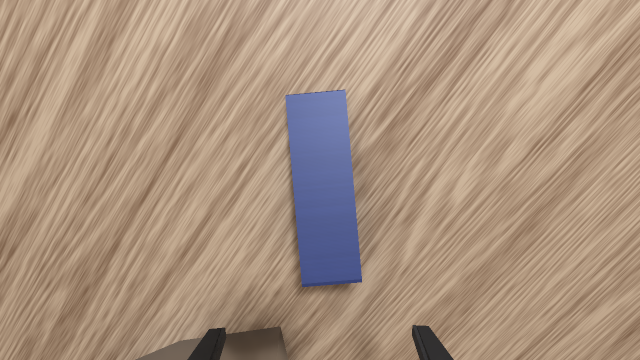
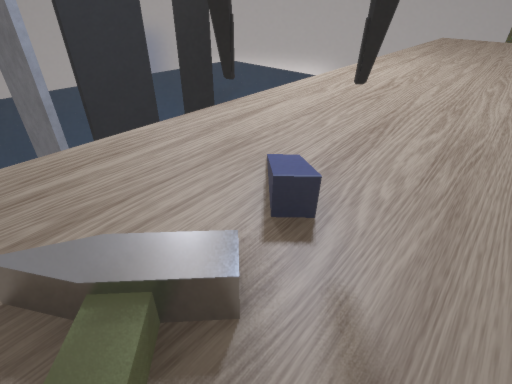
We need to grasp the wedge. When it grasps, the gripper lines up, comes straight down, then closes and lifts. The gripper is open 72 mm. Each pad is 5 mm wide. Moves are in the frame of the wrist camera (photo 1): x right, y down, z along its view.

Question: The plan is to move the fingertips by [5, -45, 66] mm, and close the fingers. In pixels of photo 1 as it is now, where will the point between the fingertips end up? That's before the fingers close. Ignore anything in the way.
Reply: [327, 204]

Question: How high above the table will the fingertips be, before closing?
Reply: 14 mm

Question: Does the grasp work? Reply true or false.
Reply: true

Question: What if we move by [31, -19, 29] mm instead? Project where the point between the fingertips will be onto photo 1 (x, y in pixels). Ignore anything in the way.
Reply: [386, 266]

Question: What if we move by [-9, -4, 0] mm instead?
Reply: [296, 320]

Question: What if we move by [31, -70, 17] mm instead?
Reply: [391, 153]
